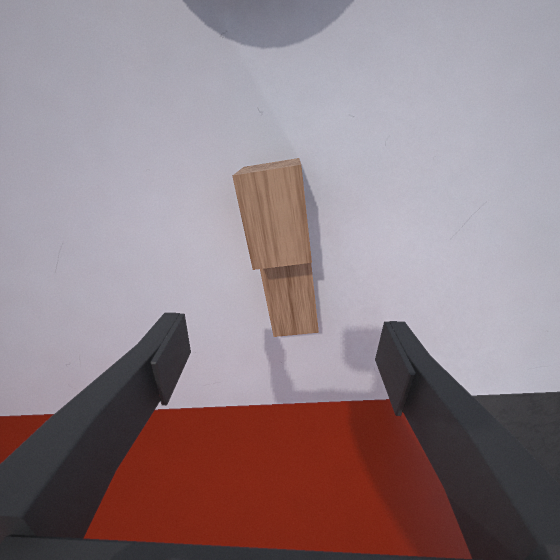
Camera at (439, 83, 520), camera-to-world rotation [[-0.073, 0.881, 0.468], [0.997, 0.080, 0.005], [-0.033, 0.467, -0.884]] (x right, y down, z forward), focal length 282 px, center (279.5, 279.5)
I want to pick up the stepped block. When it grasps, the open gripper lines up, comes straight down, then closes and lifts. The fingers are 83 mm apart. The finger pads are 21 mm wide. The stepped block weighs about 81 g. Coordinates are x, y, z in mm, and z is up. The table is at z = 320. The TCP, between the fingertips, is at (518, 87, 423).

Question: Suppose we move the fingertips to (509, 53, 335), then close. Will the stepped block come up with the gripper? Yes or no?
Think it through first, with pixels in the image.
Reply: Open fingertips: (177, 239) and (297, 243)
Their height above the table: 15 mm
Way in: a finger hits the stepped block at (300, 263).
Answer: No
